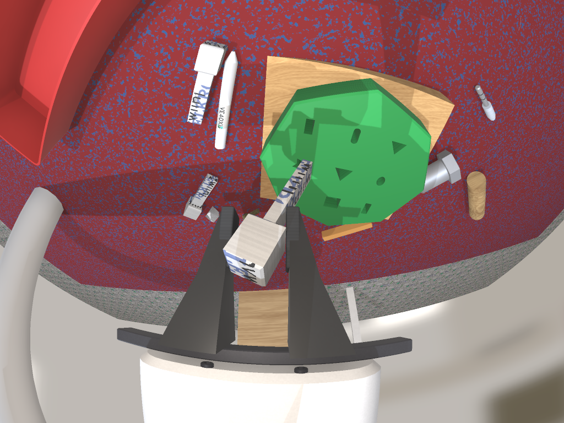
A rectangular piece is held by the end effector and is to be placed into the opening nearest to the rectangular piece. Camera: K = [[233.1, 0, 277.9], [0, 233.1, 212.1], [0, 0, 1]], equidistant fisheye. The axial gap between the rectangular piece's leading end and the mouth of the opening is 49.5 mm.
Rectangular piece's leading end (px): (306, 169)
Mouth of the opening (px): (309, 126)
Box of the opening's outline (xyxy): [303, 118, 315, 134]
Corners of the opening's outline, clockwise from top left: (306, 118), (315, 120), (312, 134), (303, 133)
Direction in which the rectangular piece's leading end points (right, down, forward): [0.43, -0.68, 0.59]
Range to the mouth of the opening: 17.5 cm
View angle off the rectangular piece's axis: 41 deg
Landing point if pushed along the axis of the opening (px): (310, 127)
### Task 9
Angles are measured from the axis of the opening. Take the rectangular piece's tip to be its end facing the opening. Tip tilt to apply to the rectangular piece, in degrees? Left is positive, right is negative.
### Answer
+17°
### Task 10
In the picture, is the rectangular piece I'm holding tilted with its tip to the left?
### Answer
No
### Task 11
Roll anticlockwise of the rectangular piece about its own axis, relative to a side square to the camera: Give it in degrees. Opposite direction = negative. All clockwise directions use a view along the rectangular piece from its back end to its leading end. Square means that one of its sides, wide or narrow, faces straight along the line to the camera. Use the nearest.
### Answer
+20
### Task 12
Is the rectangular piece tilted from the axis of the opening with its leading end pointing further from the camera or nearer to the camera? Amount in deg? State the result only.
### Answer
Further, 2 deg
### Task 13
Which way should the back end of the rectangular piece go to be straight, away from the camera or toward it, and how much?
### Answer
Away from the camera, 2 degrees.
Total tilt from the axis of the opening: 17 deg
